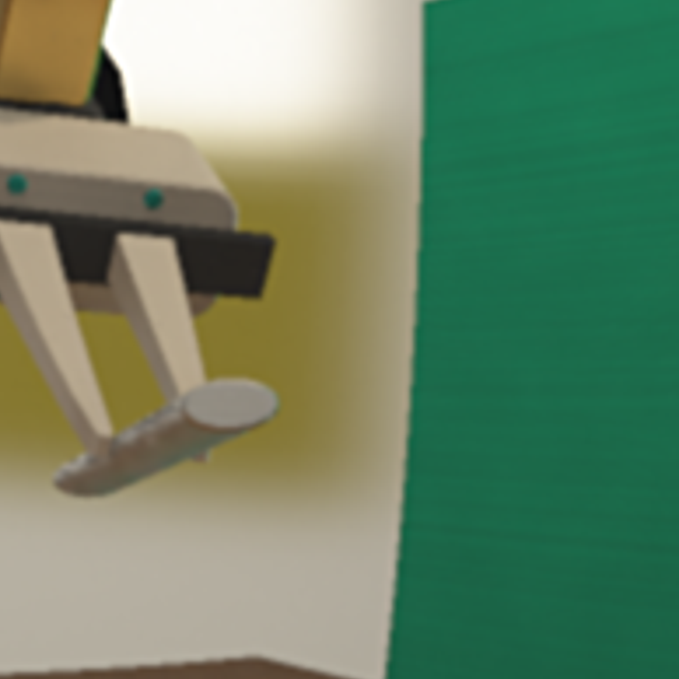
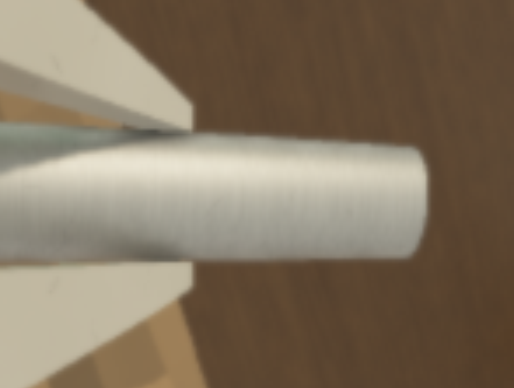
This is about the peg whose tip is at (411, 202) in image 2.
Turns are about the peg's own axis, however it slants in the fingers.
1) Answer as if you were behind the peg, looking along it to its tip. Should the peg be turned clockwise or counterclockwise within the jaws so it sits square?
Counterclockwise
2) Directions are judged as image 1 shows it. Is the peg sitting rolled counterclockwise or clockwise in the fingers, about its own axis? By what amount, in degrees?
7° counterclockwise
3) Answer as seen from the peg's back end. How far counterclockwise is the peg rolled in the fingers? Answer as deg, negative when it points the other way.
-7
